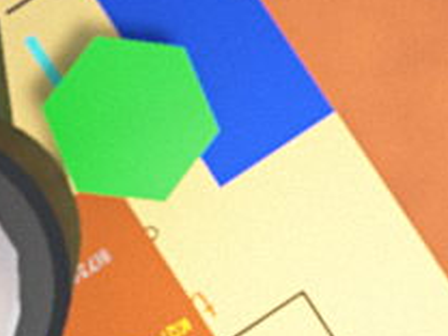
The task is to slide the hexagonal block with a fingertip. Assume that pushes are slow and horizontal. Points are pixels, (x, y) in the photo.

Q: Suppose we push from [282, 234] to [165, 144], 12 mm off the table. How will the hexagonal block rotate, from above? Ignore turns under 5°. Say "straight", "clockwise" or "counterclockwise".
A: straight

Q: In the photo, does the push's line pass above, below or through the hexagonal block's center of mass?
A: Through it

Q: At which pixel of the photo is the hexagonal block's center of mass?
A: [129, 117]
